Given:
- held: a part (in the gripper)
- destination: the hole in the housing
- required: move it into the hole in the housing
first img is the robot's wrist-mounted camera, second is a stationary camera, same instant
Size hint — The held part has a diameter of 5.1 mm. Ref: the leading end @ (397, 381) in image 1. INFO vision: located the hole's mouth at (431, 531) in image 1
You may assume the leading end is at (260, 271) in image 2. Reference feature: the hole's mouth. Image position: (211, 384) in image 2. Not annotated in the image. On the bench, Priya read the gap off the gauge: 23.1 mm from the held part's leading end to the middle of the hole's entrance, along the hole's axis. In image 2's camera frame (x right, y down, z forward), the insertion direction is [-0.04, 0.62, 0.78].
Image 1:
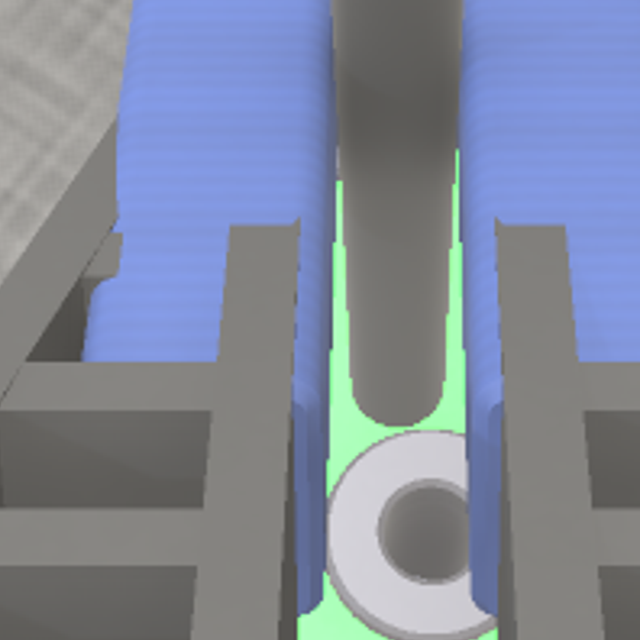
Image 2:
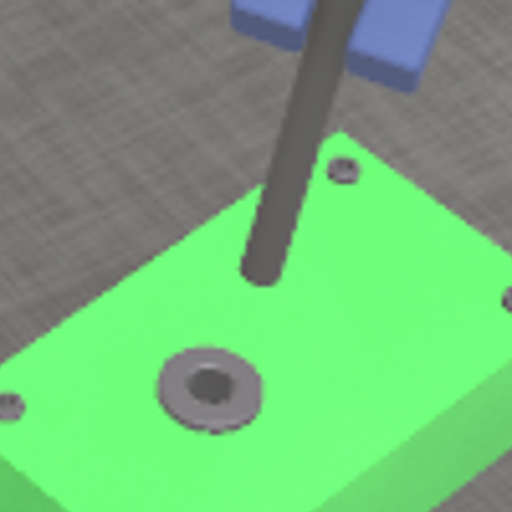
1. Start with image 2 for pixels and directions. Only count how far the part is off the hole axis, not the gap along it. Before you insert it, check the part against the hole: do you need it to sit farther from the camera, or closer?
Farther
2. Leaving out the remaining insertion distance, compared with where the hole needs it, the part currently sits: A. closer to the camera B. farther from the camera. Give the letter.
A
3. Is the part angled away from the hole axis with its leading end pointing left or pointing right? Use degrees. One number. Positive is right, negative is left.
-3
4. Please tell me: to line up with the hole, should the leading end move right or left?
left
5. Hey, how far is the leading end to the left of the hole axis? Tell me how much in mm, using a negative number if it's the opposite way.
-2.9
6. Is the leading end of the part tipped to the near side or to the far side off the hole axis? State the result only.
near side
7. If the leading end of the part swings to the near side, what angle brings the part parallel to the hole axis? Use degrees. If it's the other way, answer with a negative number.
-2
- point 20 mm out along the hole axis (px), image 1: (453, 424)
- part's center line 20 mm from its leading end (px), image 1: (397, 259)
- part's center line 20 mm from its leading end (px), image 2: (296, 150)
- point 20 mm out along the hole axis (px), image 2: (234, 273)
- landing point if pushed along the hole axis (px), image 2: (232, 399)
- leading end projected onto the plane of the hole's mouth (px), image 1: (378, 509)
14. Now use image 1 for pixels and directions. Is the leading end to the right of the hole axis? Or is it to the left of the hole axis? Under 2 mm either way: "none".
left
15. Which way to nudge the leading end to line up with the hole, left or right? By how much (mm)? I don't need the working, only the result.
3.4 mm right
